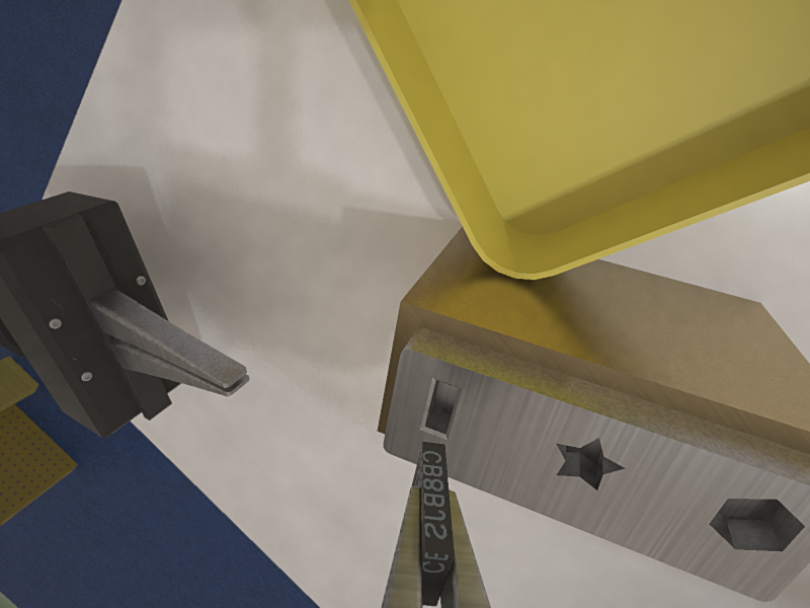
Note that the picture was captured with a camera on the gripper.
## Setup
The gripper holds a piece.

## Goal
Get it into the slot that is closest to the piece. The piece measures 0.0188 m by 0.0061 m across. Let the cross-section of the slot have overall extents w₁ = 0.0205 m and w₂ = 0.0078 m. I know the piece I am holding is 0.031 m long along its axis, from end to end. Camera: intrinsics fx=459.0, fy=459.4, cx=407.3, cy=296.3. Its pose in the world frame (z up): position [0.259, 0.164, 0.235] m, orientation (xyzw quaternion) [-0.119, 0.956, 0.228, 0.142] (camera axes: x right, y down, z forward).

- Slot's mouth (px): [440, 410]
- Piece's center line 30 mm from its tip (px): [431, 575]
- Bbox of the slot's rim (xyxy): [423, 381, 458, 436]
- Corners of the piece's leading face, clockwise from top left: [422, 440], [445, 443], [431, 490], [410, 488]
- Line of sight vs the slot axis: 41°
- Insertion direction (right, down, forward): [0.33, -0.40, 0.86]
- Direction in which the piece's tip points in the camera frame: [0.01, -0.47, 0.88]
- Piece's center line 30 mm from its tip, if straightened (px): [388, 564]
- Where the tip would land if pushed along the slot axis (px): [451, 407]

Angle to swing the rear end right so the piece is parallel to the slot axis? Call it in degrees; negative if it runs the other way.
-19

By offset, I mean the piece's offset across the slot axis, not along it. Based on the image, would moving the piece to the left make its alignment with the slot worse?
No

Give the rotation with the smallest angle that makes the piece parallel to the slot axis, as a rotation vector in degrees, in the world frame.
[0, 19, 0]

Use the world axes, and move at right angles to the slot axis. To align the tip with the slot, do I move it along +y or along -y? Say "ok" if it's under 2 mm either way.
+y

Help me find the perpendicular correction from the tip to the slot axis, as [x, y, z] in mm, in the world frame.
[3.2, 2.8, 0.0]

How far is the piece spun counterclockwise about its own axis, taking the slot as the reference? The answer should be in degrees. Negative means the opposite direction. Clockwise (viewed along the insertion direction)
0

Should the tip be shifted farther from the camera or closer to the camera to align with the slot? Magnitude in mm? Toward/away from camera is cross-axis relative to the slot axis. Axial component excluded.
Farther, 3 mm

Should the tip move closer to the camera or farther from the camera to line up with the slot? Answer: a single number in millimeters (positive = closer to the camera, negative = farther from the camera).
-3
